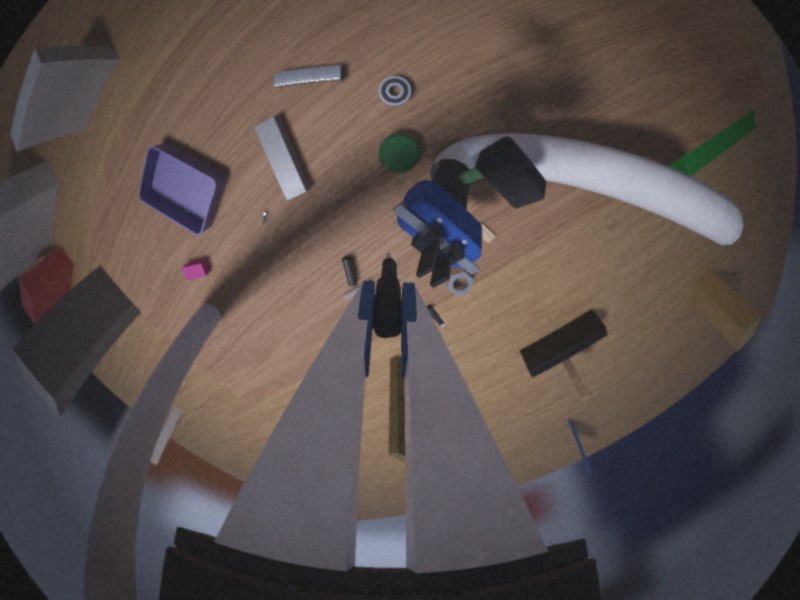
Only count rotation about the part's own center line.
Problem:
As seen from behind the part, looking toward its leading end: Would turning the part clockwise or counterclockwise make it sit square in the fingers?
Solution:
clockwise
